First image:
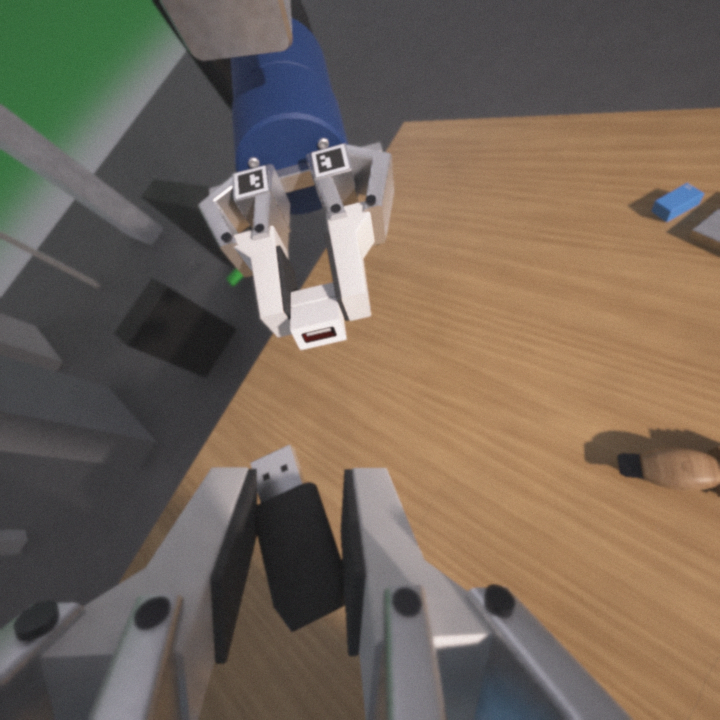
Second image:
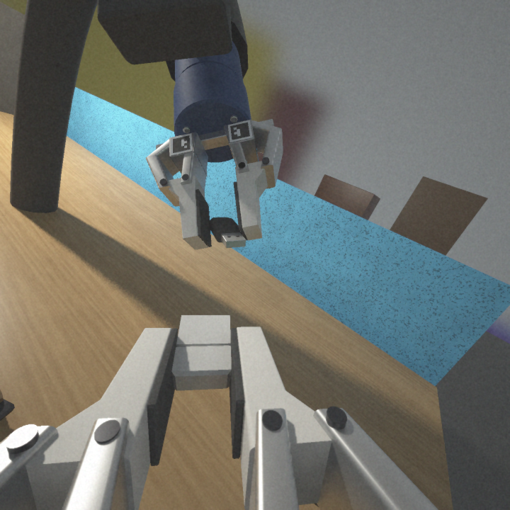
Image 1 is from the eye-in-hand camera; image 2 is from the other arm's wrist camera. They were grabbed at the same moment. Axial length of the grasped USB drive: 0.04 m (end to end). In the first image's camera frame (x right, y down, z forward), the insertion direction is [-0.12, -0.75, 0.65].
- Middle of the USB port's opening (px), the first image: [319, 334]
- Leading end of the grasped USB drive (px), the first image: [272, 455]
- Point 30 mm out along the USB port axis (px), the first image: [323, 398]
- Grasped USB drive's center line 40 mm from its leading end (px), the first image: [318, 616]
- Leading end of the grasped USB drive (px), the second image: [236, 244]
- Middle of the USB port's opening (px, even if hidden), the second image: [206, 324]
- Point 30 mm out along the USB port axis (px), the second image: [209, 276]
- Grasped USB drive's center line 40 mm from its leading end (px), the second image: [219, 221]
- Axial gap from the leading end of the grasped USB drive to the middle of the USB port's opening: 51 mm
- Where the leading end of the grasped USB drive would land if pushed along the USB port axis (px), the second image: [241, 313]
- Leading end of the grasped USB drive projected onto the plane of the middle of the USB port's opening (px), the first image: [278, 330]

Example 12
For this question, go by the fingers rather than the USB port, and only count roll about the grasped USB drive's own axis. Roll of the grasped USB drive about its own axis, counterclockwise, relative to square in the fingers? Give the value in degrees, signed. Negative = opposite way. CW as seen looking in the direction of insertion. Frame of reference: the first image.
16.9

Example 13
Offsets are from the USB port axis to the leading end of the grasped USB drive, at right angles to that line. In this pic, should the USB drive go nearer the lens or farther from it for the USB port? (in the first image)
Farther

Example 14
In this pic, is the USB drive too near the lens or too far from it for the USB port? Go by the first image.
Too near

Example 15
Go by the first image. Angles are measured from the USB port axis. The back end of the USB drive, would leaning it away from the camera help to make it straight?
No

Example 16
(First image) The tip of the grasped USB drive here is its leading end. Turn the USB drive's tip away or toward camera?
away

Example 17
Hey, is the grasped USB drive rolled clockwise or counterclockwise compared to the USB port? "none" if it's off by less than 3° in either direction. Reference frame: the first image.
none

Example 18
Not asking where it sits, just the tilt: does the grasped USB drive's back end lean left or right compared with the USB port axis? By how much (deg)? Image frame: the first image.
Right, 16.5°

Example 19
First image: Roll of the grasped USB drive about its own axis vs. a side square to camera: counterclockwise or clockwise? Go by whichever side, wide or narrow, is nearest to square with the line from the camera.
Counterclockwise

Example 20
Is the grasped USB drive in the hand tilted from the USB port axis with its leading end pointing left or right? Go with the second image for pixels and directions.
Right

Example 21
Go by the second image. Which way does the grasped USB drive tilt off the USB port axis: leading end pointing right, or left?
Right
